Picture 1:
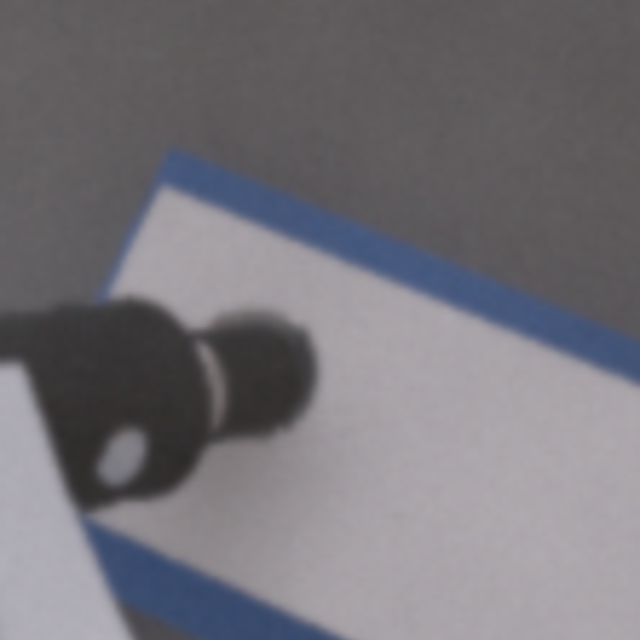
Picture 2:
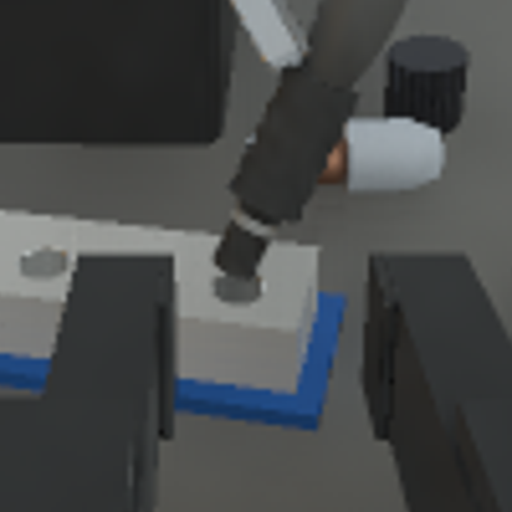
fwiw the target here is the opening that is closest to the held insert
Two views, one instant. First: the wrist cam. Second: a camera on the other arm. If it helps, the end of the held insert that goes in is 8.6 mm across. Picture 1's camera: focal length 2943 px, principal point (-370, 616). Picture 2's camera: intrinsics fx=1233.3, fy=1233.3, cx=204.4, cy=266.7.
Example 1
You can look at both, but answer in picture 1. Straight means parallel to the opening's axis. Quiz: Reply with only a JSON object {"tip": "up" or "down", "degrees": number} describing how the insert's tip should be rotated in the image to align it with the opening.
{"tip": "down", "degrees": 12}
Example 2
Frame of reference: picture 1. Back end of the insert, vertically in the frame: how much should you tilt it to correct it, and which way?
12°, up
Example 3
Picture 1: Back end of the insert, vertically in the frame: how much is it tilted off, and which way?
12°, down
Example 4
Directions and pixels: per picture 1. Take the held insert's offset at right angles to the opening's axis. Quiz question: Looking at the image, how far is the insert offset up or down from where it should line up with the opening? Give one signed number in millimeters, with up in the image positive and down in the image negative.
-0.9 mm
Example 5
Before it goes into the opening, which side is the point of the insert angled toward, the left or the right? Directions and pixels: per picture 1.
It's angled toward the right.
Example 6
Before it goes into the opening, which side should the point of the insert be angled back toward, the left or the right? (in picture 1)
It should be angled back toward the left.
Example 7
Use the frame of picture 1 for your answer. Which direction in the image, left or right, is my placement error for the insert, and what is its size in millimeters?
Right, 1.1 mm
